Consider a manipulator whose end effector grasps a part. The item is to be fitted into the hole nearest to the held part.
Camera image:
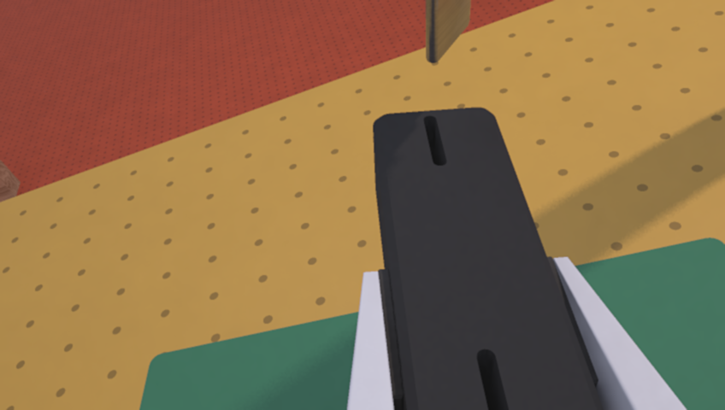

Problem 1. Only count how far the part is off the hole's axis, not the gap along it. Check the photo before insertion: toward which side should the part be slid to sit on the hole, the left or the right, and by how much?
The left, 2.2 mm
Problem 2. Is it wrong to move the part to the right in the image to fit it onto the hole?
Yes
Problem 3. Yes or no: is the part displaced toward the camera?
No
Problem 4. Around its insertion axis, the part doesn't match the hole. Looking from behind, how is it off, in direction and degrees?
Clockwise by 36°
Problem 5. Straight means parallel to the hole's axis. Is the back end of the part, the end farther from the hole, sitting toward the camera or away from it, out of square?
Toward the camera
